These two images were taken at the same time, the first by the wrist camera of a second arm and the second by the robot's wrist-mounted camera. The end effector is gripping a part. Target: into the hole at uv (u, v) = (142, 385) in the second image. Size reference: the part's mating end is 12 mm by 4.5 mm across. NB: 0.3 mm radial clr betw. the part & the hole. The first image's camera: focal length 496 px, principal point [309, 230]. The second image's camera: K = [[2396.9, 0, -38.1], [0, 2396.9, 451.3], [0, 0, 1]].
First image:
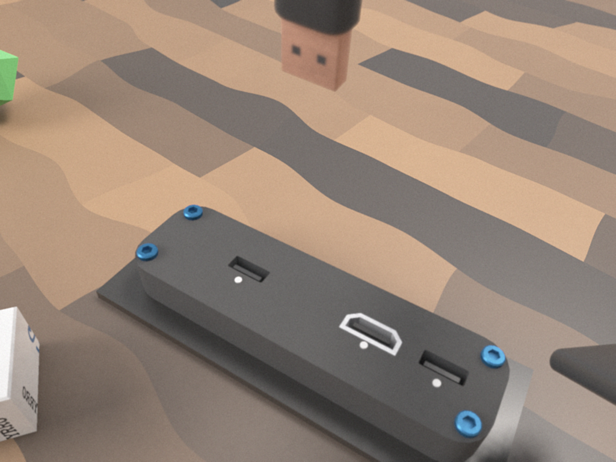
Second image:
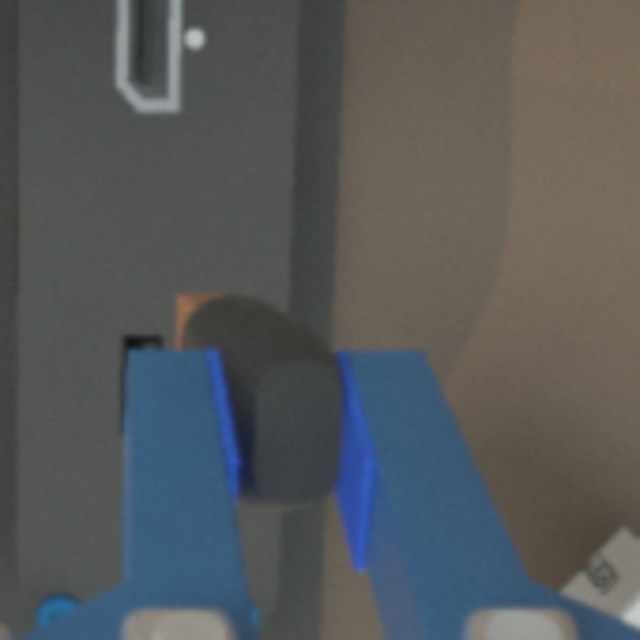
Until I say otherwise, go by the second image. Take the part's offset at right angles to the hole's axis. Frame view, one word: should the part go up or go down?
down

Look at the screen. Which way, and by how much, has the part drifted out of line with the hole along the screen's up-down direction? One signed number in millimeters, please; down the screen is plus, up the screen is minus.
-18.5 mm

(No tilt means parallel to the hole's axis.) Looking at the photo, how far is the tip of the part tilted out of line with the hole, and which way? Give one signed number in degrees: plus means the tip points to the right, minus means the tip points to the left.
-7°

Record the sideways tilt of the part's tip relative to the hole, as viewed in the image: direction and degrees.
Left, 7°

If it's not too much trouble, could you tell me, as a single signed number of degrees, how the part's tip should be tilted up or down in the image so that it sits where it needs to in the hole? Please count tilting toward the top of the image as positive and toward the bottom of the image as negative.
+3°

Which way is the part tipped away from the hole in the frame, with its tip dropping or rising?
dropping
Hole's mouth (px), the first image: [248, 268]
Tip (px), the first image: [313, 75]
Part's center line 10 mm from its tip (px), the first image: [316, 27]
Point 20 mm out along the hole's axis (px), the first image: [246, 221]
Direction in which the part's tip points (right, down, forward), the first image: [-0.04, 0.61, 0.79]
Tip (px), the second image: [200, 358]
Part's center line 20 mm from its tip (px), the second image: [251, 397]
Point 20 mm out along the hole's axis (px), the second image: [154, 425]
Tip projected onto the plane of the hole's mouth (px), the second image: [145, 233]
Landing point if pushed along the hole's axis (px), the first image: [301, 295]
